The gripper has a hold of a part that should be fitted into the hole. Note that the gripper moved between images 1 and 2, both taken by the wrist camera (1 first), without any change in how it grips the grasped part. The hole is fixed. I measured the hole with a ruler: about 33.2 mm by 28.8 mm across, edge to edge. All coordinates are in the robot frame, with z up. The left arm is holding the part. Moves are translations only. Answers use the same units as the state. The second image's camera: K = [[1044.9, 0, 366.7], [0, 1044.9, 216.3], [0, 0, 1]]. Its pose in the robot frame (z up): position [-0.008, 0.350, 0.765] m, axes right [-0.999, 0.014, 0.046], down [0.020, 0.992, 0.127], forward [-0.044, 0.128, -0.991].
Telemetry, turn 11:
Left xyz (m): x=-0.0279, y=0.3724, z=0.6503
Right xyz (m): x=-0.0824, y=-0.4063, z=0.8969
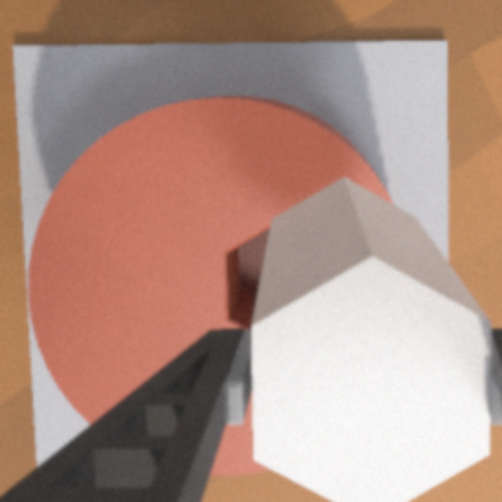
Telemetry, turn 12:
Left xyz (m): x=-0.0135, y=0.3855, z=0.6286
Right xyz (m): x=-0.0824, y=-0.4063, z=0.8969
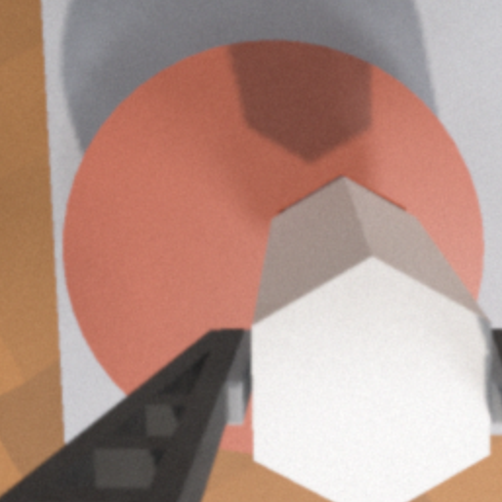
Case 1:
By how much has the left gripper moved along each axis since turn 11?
x=0.0144, y=0.0131, z=-0.0217

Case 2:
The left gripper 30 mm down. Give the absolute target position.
x=-0.0135, y=0.3855, z=0.5986

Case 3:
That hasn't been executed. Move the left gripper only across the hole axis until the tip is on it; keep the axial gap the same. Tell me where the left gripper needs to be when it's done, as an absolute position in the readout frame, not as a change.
x=-0.0139, y=0.3890, z=0.6286
